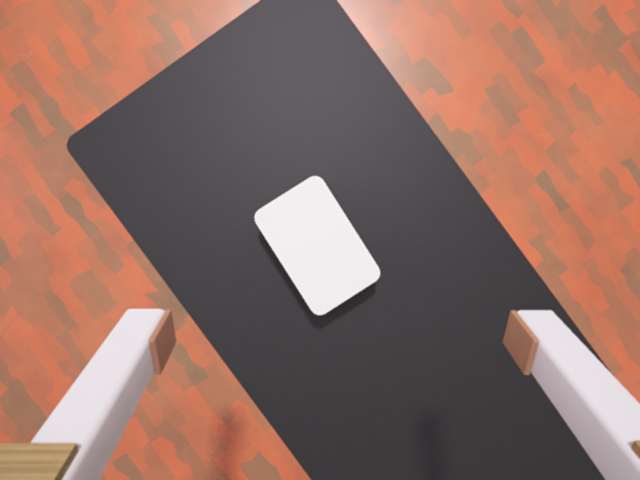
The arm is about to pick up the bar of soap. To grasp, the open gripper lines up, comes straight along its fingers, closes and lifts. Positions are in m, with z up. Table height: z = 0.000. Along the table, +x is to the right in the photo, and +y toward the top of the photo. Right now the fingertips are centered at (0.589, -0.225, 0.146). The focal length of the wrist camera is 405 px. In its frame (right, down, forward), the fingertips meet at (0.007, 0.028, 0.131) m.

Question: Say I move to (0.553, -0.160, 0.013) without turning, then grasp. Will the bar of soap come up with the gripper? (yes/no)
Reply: no
